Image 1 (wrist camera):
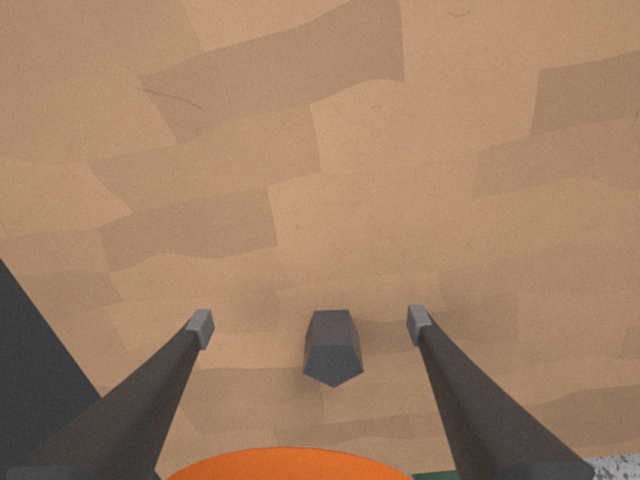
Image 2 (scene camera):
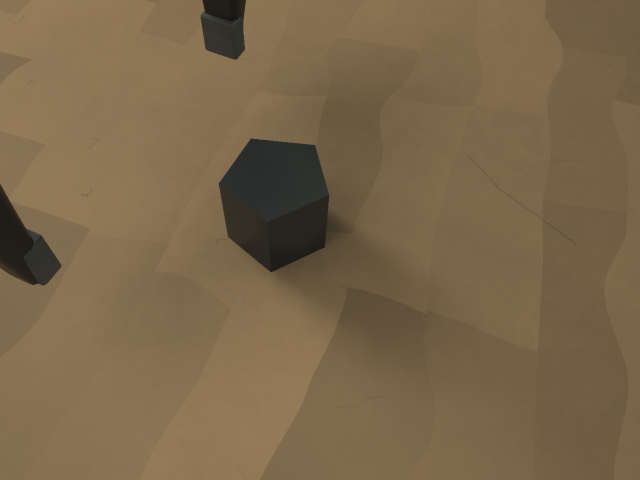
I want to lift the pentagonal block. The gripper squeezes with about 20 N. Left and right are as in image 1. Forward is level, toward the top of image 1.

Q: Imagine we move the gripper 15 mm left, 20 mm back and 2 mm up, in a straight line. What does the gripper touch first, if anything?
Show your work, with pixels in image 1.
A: Path of the gripper's tip: (309, 317) to (280, 350)
Height above the table: 37 mm to 39 mm
Nothing is in the way.
Answer: Nothing
